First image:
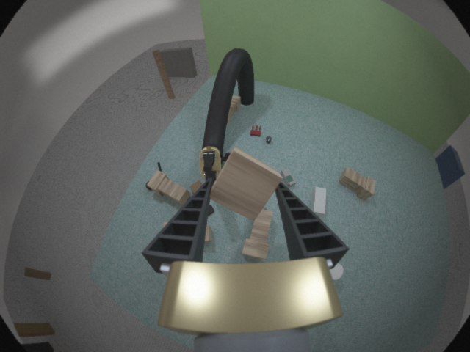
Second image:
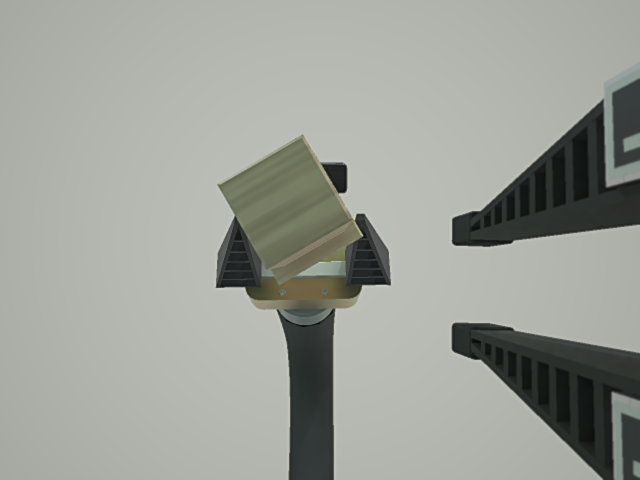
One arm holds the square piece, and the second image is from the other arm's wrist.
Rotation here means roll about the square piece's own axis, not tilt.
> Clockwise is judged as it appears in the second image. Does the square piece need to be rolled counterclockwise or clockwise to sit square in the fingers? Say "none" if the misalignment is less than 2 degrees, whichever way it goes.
clockwise
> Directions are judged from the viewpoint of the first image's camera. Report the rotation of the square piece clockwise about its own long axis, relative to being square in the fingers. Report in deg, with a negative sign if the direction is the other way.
29
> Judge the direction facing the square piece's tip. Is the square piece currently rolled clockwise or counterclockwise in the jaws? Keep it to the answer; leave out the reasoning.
counterclockwise
